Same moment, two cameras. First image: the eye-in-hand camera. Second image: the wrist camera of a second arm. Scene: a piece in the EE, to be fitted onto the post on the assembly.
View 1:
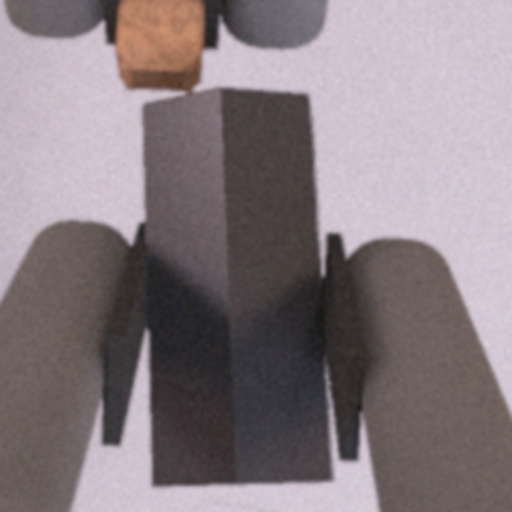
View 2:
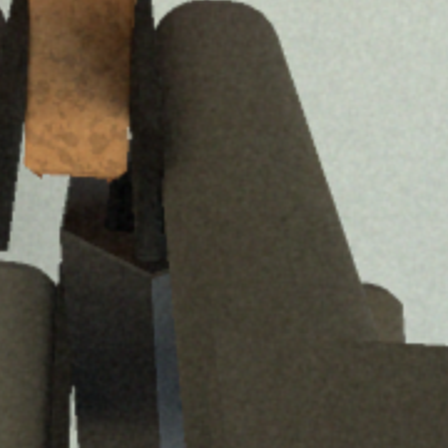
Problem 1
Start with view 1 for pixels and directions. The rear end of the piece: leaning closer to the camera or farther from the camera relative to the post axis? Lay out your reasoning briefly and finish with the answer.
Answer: If it were straight, the piece would be seen about 69° from end-on
It's seen about 77° from end-on
Its rear end leans 77 - 69 = 8° farther from the camera, so its leading end points closer to the camera
=> Farther
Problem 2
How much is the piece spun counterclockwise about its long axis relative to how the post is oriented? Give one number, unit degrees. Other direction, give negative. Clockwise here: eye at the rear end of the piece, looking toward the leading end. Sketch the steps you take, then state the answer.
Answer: Across its leading end, its midline runs from (148, 113) to (311, 104)
Matched to the post, that would run from (147, 111) to (311, 105)
So it's rolled about 6° counterclockwise
=> 6
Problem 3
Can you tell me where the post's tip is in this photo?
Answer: (158, 80)
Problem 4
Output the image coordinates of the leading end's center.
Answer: (229, 108)
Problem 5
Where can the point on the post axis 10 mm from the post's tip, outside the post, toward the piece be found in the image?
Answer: (151, 164)
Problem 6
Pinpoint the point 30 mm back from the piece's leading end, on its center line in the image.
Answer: (241, 386)
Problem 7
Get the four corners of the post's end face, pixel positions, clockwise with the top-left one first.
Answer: (121, 65), (192, 68), (193, 95), (125, 91)
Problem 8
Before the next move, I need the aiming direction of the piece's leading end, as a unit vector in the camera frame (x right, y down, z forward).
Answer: [-0.03, -0.96, 0.29]
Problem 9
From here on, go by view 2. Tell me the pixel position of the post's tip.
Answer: (75, 158)
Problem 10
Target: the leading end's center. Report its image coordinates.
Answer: (160, 196)
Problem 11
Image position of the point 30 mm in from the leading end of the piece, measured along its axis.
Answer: (172, 419)
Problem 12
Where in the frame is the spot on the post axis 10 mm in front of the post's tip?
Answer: (72, 246)
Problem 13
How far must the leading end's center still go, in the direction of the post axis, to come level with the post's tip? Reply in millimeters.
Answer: 3.3 mm
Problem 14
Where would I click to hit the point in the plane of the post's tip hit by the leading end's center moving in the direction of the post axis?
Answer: (162, 167)
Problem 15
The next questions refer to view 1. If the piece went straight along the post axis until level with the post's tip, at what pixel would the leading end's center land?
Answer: (230, 81)
